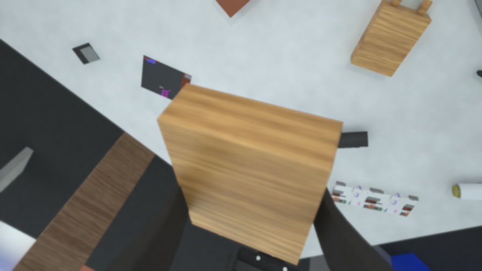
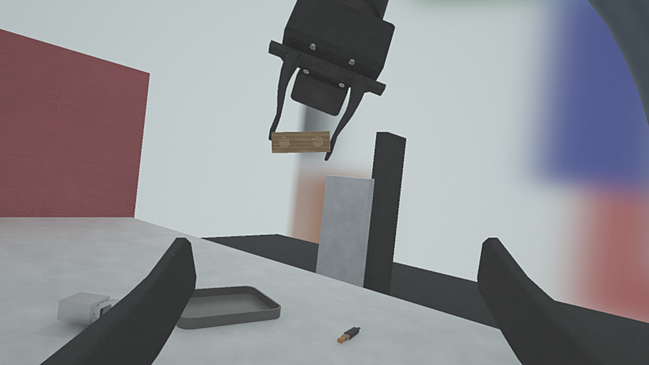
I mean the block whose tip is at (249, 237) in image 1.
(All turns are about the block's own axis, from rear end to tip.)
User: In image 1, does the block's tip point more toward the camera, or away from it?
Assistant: away
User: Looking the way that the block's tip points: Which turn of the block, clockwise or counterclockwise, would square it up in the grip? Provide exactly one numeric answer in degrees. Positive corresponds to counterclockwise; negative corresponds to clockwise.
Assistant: 21
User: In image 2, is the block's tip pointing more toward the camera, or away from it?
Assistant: toward
